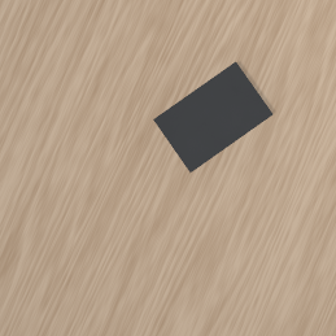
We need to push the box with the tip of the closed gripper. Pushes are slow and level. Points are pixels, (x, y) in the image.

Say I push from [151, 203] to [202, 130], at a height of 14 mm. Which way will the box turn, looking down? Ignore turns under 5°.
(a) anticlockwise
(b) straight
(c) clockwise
b
